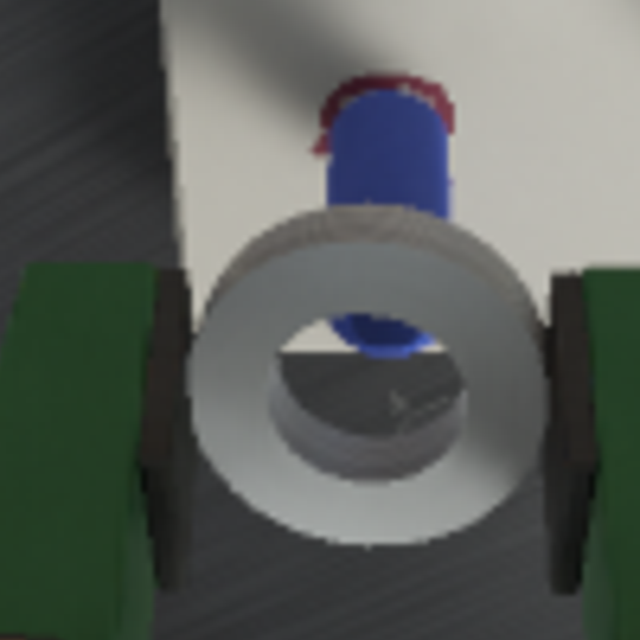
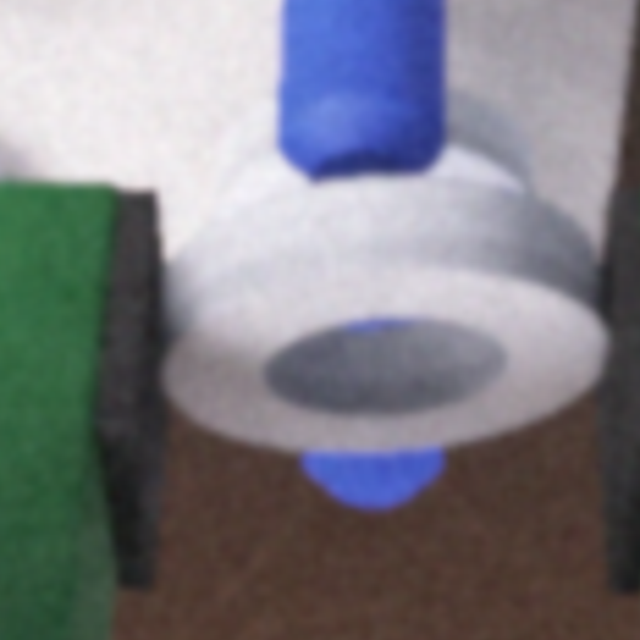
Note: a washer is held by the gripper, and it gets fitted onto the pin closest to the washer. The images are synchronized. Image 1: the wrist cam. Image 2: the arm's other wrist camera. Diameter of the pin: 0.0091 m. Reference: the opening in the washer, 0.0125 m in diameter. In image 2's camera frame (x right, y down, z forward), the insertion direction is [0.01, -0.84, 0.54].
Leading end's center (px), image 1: [372, 356]
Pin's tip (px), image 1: [388, 319]
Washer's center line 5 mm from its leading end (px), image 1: [366, 399]
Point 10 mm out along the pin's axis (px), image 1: [388, 411]
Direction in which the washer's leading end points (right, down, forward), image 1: [0.09, -0.48, 0.87]
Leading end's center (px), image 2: [379, 276]
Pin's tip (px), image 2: [360, 175]
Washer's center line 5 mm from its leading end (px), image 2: [385, 365]
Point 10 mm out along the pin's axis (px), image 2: [358, 343]
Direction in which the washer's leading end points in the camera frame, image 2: [-0.06, -0.88, 0.47]
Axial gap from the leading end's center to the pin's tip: 5.5 mm
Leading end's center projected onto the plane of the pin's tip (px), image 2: [380, 185]
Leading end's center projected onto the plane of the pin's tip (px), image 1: [373, 307]
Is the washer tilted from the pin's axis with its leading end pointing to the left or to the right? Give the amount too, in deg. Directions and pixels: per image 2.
4° left
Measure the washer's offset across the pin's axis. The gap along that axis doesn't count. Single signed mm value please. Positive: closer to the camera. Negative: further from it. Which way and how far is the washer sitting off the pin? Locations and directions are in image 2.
-1.0
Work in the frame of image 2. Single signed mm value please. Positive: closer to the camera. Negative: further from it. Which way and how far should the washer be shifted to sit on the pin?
1.0
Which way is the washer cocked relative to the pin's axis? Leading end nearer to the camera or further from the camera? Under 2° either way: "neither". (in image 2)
Nearer
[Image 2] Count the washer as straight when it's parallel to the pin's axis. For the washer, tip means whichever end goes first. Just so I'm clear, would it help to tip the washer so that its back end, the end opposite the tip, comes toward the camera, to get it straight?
Yes
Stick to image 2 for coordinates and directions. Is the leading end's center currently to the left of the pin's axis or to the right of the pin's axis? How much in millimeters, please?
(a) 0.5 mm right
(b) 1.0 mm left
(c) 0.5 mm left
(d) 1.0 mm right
d
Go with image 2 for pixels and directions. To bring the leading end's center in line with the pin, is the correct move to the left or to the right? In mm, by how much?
1.0 mm left
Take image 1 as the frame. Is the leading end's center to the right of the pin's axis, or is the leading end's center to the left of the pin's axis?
Left
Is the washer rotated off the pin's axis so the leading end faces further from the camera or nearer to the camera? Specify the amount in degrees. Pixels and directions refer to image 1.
4° further
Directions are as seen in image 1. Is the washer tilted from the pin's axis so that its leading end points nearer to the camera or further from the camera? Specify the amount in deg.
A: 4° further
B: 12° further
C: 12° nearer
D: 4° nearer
A
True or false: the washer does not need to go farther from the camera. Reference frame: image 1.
False
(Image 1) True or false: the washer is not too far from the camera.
True
